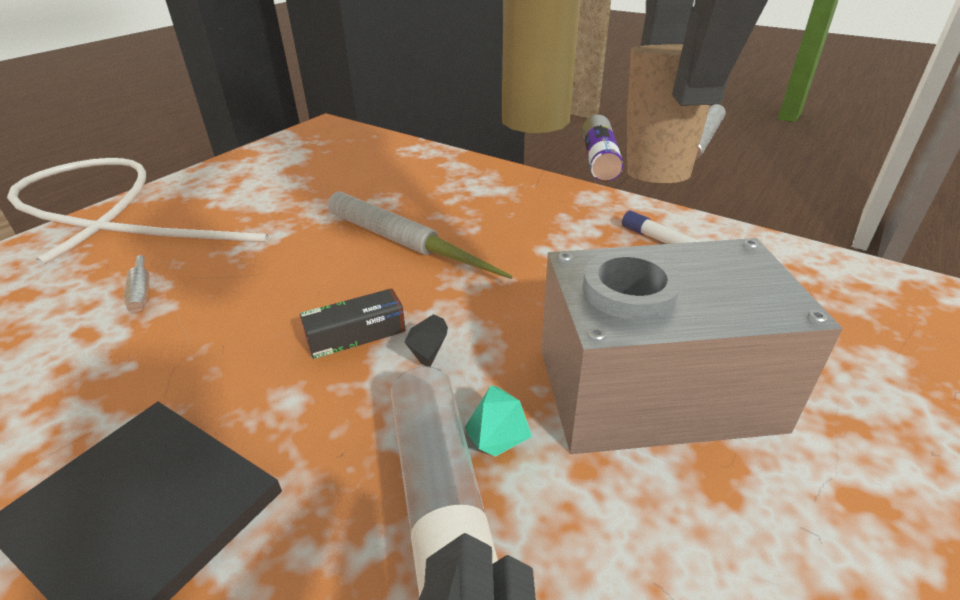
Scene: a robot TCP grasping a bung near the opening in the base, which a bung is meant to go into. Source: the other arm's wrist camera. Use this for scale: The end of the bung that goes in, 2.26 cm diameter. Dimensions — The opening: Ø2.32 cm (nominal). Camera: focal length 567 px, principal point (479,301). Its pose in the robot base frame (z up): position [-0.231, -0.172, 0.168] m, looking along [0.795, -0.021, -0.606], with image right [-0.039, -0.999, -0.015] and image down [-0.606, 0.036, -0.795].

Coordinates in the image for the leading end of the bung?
(658,173)
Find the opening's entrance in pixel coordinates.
(632,275)
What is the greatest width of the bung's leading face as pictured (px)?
63 px
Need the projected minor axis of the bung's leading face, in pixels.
18 px
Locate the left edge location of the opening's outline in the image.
(598,270)
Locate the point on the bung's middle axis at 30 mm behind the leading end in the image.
(672,69)
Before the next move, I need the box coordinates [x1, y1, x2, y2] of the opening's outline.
[598, 257, 667, 295]
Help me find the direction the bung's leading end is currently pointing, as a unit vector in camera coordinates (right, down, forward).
[0.03, 0.87, 0.50]
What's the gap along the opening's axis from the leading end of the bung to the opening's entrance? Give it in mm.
34.9 mm
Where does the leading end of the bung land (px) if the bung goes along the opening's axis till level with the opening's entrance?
(640,266)
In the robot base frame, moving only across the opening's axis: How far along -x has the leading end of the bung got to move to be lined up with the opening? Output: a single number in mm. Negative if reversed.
5.0
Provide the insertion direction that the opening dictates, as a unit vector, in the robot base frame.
[0.00, 0.00, -1.00]
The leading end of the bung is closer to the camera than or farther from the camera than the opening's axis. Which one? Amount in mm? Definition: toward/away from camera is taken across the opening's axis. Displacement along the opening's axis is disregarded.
Farther, 6.2 mm
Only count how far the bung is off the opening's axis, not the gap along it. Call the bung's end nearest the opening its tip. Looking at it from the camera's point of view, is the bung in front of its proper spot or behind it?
behind
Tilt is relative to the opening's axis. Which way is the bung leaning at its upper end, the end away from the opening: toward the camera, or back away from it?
Back away from it
